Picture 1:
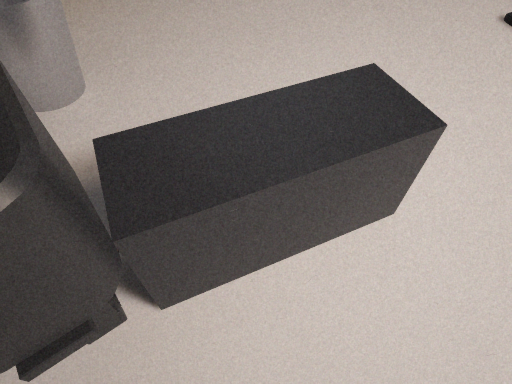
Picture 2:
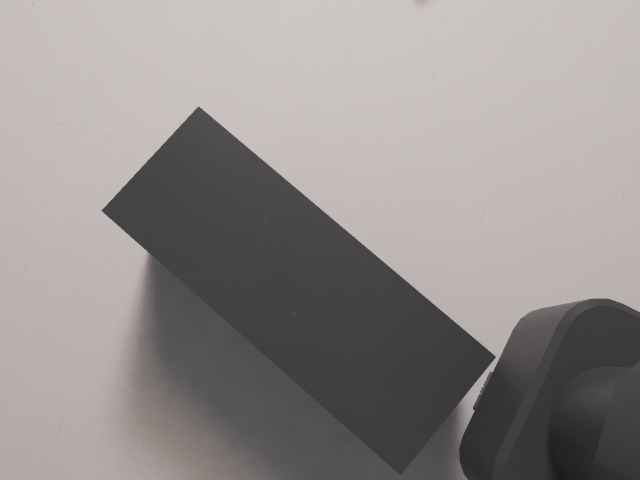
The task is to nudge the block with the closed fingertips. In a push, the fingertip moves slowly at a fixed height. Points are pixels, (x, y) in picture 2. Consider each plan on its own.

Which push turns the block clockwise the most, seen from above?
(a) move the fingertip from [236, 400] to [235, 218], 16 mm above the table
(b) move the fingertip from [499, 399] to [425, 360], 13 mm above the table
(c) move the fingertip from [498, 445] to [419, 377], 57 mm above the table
(a)
